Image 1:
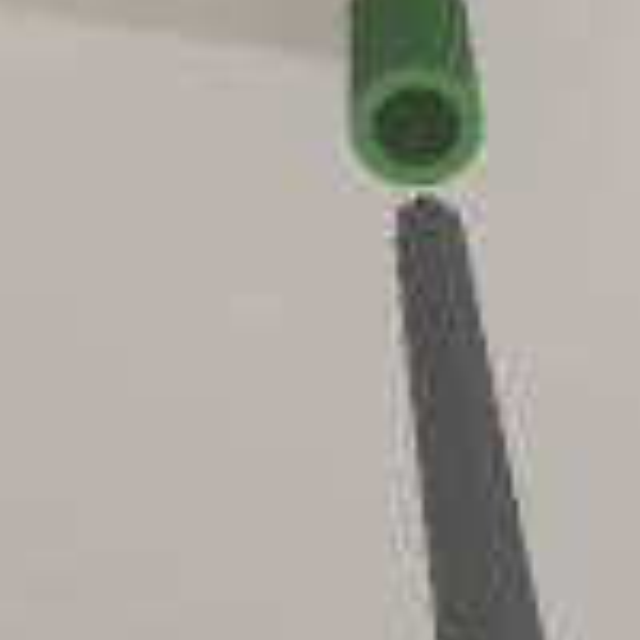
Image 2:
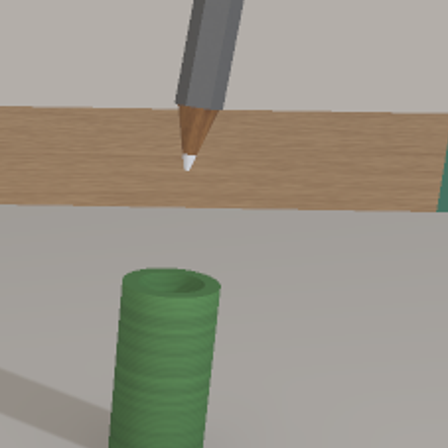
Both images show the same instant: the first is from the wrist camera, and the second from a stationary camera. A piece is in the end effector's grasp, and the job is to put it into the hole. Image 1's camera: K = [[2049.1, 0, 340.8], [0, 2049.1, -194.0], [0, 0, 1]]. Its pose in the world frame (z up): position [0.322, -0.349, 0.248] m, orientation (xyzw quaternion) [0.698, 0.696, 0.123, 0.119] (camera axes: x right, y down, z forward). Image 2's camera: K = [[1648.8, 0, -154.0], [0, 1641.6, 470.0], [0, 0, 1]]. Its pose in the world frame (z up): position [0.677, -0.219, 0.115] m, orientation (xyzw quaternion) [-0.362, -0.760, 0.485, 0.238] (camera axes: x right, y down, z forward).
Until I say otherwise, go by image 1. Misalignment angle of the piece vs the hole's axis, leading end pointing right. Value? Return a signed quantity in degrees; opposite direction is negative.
-1
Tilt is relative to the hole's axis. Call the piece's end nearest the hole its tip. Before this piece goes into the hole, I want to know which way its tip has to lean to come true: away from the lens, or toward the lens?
Toward the lens
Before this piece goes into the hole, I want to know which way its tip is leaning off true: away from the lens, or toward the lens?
Away from the lens
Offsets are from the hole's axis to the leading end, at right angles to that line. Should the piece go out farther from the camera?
Yes
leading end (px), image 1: (422, 195)
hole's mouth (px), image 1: (416, 127)
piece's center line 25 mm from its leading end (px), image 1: (435, 284)
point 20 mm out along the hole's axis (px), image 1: (423, 215)
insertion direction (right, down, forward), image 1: [-0.01, -0.34, 0.94]
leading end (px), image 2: (186, 170)
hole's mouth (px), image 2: (171, 282)
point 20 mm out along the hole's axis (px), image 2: (183, 163)
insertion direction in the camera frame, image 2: [-0.01, 0.91, 0.42]
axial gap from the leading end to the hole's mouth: 18.5 mm
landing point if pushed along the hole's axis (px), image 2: (175, 280)
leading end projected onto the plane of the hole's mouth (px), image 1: (415, 115)
